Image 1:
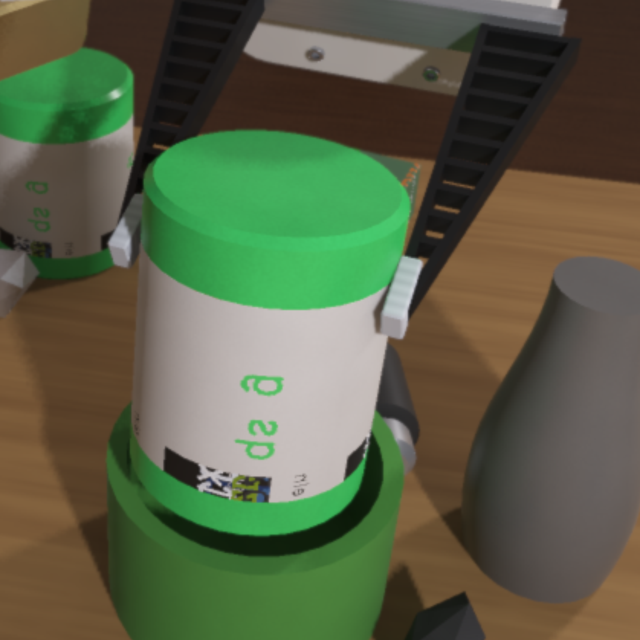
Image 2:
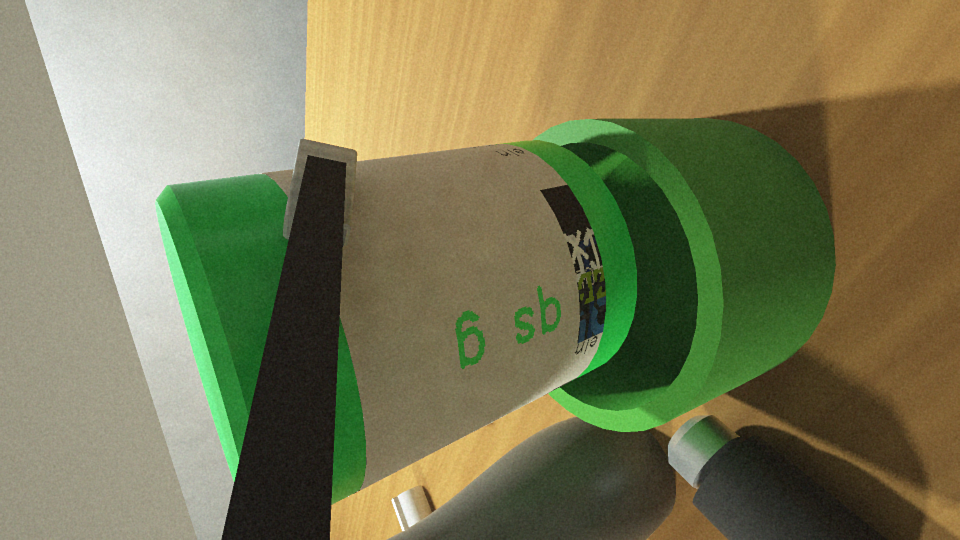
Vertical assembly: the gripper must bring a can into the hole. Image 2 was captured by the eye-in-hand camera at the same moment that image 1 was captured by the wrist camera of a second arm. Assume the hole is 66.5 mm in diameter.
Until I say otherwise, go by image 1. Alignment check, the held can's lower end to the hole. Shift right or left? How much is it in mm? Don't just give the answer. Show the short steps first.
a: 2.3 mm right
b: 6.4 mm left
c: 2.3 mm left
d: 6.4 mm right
Leading end at (245, 455), hole at (254, 453)
Gap along the axis ≈ 6.0 mm
Pushed straight in, it lands at (244, 473)
Its miss has a component of 8.8 px left
Scale that way ≈ 3.9 px/mm
Offset = 8.8 / 3.9 = 2.3 mm
So: a
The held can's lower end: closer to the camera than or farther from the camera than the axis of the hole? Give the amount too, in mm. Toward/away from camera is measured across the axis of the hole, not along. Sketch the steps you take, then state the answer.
Image 1: leading end at (245, 455), hole at (254, 453)
Image 2: leading end at (544, 258), hole at (577, 279)
Let g be the gap along the axis, d the offset away from image 1's camera, and s the offset to the right in image 1
s ≈ -2.3 mm
In image 1 it looks -0.8 mm out along the axis: 0.72 g + 0.7 d = -0.8
In image 2 it looks 6.7 mm out along the axis: 0.74 g - 0.46 d + 0.49 s = 6.7
Solving: g = 6.0 mm, d = -7.3 mm
So: Closer, 7.3 mm
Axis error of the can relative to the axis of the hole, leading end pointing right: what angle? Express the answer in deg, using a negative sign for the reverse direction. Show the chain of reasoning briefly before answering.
Leading end at (245, 455)
50 mm back along its center line: (265, 284)
If it were straight, that would be at (256, 293)
The difference has a component of 7.5 px right
At about 4.39 px/mm, that's 7.5 / 4.39 = 1.7 mm
Its rear end leans asin(1.7 / 50) = 2° that way, so its leading end points left
So: -2
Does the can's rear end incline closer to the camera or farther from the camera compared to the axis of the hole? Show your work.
If it were straight, the can would be seen about 46° from end-on
It's seen about 50° from end-on
Its rear end leans 50 - 46 = 4° farther from the camera, so its leading end points closer to the camera
So: Farther
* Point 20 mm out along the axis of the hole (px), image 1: (259, 394)
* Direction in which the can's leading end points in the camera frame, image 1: [-0.07, 0.90, 0.43]
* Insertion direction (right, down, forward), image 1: [-0.03, 0.86, 0.50]
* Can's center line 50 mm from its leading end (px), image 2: (356, 316)
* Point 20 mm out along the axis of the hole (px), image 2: (513, 294)
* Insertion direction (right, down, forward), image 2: [0.84, -0.16, 0.52]
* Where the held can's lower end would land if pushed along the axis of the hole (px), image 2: (562, 255)
